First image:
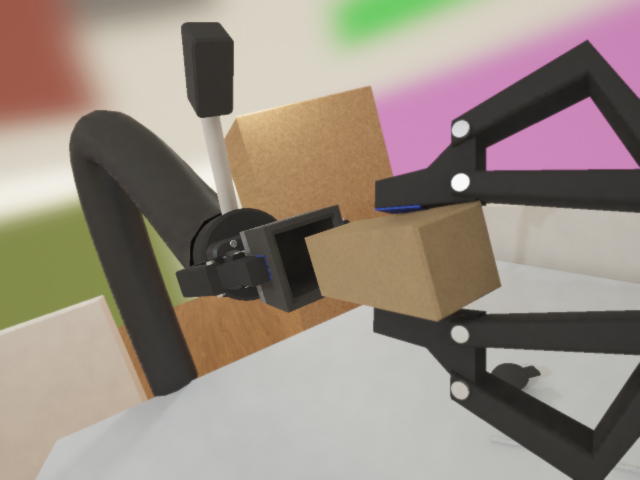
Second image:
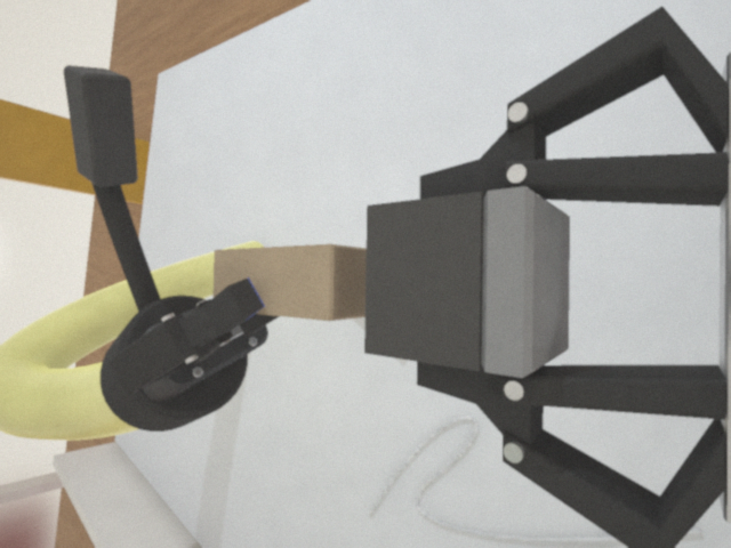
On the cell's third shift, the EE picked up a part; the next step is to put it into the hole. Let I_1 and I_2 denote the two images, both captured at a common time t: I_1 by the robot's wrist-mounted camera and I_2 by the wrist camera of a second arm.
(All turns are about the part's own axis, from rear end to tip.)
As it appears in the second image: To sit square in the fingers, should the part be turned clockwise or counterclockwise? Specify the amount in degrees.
counterclockwise, 19 degrees
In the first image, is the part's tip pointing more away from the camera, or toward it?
away
